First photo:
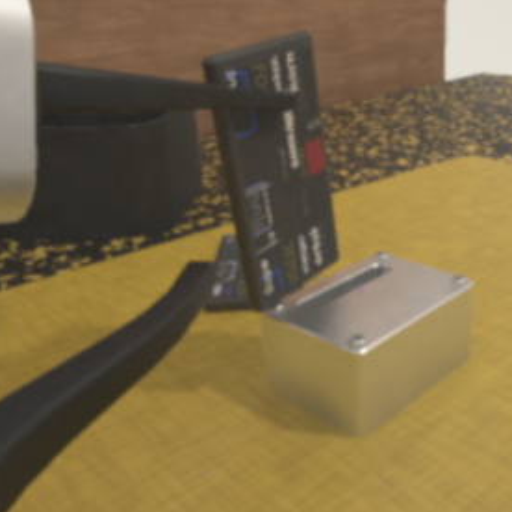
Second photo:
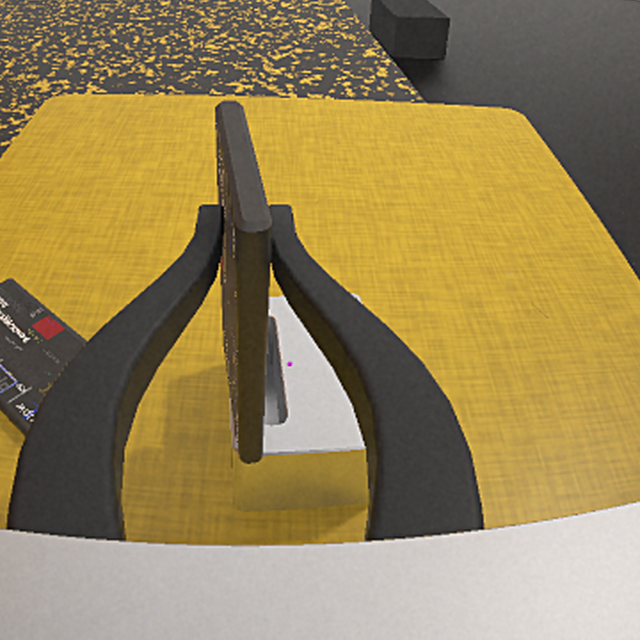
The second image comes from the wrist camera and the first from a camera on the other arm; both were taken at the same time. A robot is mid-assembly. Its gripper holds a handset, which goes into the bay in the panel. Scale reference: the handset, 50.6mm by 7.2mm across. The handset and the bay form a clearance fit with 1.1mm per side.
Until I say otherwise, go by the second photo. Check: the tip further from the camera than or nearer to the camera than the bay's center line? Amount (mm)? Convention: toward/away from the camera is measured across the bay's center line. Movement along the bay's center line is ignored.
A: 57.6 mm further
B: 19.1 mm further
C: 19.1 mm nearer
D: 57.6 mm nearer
C
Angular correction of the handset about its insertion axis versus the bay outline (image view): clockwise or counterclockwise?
clockwise
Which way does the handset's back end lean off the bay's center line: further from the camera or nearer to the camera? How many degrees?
nearer, 6°
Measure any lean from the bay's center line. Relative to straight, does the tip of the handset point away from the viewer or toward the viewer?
away
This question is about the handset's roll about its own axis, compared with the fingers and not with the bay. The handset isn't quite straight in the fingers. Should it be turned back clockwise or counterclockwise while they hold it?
It should be turned back clockwise, 7 degrees.
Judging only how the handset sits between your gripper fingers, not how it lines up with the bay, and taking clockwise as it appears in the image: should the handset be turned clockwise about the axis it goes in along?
Yes
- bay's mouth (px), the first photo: (346, 285)
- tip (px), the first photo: (298, 284)
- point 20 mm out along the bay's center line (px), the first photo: (345, 241)
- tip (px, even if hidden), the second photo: (241, 398)
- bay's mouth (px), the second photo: (267, 365)
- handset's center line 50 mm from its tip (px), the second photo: (240, 293)
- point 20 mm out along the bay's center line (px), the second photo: (269, 324)
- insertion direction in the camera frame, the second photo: [-0.01, 0.85, 0.52]
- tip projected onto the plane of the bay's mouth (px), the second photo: (241, 406)
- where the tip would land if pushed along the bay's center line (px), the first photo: (298, 294)
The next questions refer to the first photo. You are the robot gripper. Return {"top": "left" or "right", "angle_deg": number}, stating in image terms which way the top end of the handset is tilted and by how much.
{"top": "left", "angle_deg": 5}
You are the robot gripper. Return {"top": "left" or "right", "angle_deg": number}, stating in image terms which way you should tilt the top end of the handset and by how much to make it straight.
{"top": "right", "angle_deg": 5}
